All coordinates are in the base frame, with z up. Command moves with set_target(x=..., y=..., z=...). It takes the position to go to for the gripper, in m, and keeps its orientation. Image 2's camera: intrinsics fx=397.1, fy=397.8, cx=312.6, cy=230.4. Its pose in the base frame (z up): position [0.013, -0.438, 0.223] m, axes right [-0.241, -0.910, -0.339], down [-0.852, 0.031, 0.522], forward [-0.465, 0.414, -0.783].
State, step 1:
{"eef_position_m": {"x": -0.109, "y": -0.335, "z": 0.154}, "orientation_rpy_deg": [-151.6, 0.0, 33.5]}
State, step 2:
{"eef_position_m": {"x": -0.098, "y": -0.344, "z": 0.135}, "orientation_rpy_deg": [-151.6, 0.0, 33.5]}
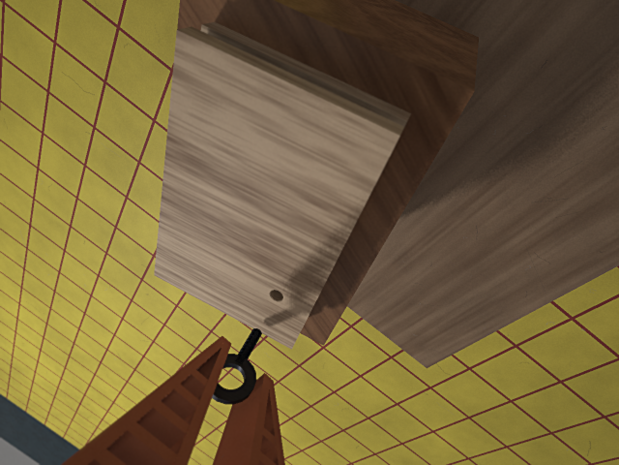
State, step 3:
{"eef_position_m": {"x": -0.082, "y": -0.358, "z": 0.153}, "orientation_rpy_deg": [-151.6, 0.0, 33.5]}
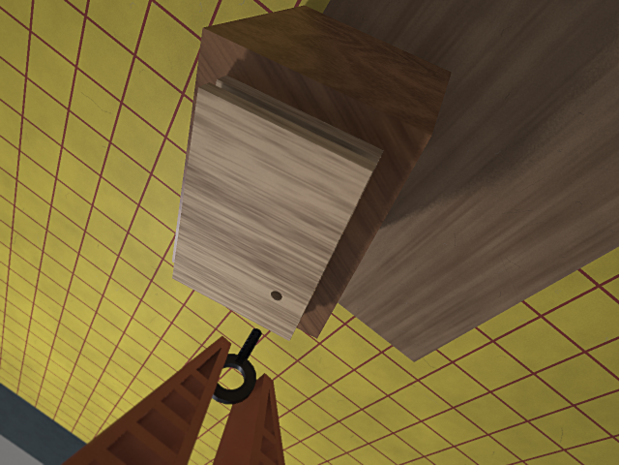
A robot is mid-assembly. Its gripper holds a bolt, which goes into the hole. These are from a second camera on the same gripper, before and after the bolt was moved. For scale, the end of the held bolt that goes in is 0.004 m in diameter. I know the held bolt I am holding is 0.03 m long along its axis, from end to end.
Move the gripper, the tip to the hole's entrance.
set_target(x=-0.083, y=-0.356, z=0.131)
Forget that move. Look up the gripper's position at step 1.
{"x": -0.109, "y": -0.335, "z": 0.154}
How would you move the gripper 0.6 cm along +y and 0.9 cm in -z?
set_target(x=-0.082, y=-0.352, z=0.144)
